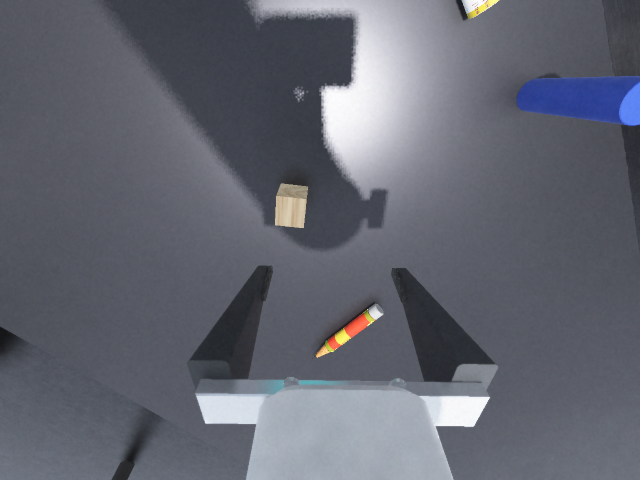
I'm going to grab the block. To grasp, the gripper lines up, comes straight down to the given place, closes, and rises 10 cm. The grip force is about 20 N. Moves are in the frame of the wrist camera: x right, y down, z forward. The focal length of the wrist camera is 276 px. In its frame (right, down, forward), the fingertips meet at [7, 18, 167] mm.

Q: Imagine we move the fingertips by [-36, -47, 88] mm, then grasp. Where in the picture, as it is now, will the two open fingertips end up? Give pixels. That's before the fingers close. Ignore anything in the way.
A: [250, 207] and [328, 209]

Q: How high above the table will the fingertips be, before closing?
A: 15 mm

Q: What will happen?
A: It's held firmly, and lifts cleanly.

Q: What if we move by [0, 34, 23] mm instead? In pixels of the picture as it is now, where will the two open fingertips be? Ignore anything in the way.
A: [278, 314] and [382, 316]

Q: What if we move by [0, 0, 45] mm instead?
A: [282, 262] and [376, 264]
